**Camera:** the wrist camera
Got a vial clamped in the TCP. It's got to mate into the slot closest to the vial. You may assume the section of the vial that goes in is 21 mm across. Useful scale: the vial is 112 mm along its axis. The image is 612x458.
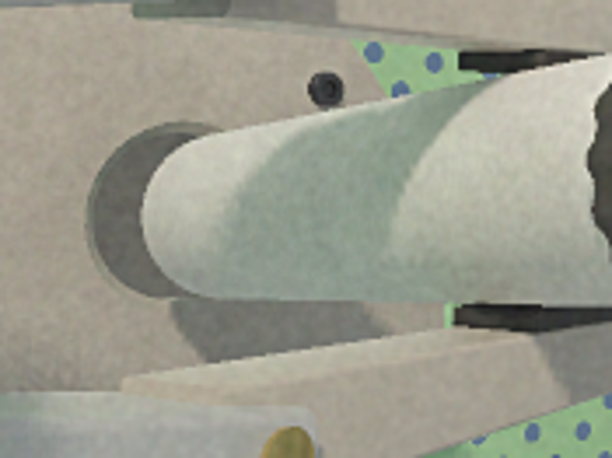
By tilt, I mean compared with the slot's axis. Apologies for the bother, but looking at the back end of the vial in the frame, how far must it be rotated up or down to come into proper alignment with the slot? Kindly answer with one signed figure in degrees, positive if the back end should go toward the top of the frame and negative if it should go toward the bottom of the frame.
-5°
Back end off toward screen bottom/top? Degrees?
Toward screen top, 5°
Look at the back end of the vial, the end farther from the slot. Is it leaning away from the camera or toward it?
Toward it
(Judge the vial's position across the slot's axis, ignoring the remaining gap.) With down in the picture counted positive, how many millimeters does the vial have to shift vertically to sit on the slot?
0.8 mm
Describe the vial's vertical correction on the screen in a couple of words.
Move it down
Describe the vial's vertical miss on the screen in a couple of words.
Too far up
